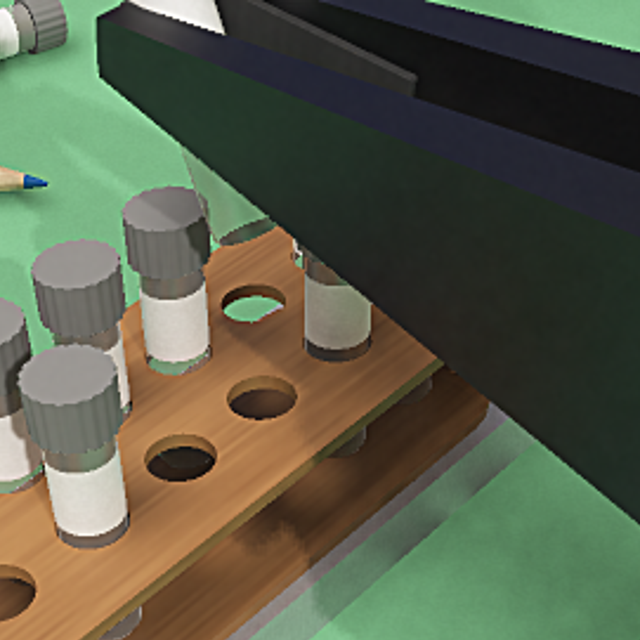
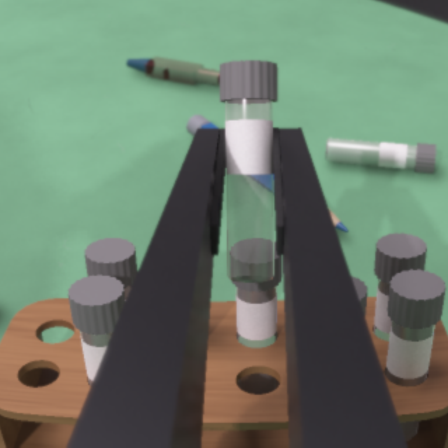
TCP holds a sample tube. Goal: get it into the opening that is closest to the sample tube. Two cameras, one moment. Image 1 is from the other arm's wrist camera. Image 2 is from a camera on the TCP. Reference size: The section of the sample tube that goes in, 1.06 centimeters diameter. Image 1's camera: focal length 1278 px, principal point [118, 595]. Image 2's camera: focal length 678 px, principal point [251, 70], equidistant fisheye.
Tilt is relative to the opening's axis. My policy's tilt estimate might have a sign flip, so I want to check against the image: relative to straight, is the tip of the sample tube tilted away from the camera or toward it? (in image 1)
The tip is tilted toward the camera.
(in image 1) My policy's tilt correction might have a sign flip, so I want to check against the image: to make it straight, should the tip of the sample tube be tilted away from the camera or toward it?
The tip should be tilted away from the camera.
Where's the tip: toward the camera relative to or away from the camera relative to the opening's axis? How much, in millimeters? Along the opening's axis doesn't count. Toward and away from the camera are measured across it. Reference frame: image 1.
Toward, 1.3 mm
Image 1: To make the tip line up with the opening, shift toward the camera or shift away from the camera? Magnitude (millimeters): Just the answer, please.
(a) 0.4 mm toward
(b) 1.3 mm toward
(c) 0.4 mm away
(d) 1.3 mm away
d
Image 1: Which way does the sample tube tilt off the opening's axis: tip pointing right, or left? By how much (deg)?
Right, 17 degrees
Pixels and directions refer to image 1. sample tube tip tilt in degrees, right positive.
17
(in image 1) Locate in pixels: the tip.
[250, 231]
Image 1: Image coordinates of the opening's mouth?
[261, 397]
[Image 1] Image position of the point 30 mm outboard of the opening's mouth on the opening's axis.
[255, 231]
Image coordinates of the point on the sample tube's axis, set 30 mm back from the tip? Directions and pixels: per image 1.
[175, 17]
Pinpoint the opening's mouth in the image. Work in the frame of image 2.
[258, 379]
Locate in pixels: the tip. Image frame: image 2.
[250, 279]
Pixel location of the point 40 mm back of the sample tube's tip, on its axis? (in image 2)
[248, 103]
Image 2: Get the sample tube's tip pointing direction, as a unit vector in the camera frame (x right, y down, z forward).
[0.01, 0.99, -0.15]
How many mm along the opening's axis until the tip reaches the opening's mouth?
30.9 mm
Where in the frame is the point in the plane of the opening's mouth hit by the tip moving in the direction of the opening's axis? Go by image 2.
[252, 380]
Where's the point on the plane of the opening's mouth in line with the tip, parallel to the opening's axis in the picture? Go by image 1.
[257, 402]
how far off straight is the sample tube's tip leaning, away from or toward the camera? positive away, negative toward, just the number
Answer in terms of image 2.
-24°
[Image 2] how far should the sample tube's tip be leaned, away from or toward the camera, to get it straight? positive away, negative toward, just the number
+24°
